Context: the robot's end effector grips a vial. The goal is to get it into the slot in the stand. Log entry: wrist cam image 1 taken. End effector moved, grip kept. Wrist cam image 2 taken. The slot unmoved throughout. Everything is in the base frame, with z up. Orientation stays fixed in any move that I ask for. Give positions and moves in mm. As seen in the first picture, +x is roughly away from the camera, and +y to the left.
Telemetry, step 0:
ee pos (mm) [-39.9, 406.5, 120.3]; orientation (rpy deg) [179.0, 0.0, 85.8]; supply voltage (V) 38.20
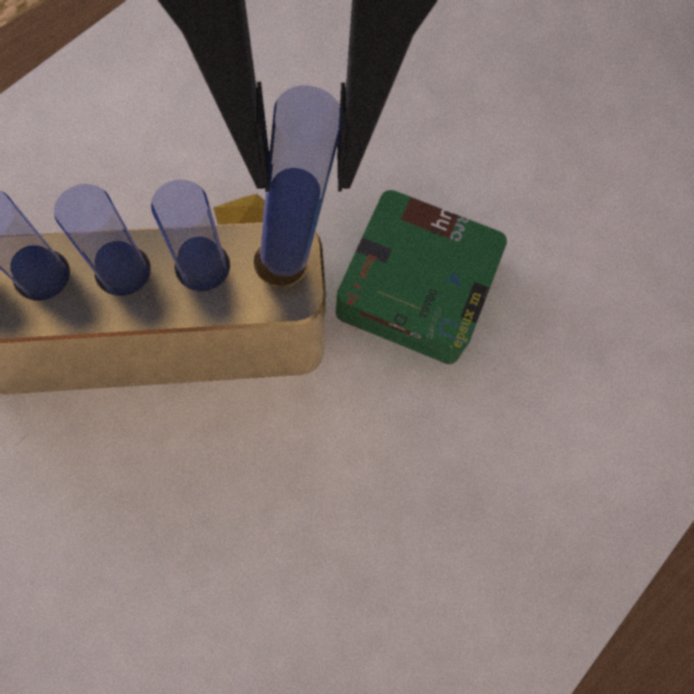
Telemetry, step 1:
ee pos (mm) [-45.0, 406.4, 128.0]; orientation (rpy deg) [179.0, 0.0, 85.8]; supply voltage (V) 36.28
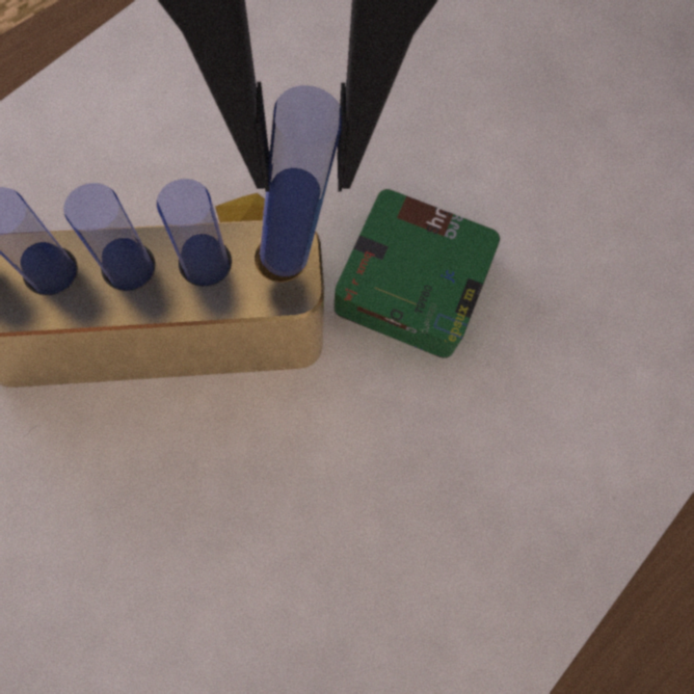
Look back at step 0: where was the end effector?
[-39.9, 406.5, 120.3]

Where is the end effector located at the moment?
[-45.0, 406.4, 128.0]

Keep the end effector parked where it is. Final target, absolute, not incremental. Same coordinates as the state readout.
[-45.0, 406.4, 128.0]
